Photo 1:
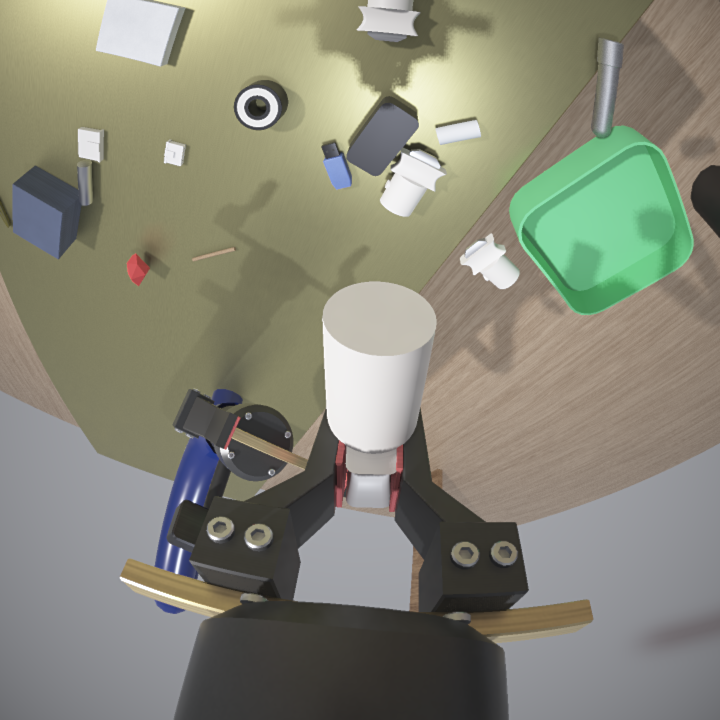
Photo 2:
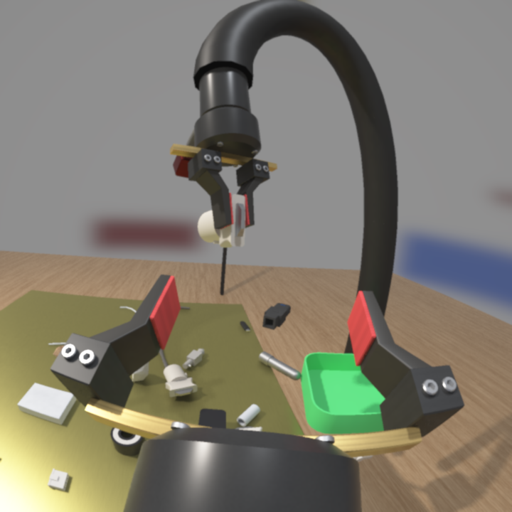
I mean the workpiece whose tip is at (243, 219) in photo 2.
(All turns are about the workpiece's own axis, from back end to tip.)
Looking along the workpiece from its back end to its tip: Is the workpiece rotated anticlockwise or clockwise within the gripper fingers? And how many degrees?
anticlockwise, 4°
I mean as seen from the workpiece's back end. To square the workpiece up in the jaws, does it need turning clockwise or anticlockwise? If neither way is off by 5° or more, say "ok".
ok
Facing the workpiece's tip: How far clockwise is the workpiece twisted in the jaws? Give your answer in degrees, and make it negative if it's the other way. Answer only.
4
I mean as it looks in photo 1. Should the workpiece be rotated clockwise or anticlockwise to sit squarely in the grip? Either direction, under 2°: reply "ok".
clockwise
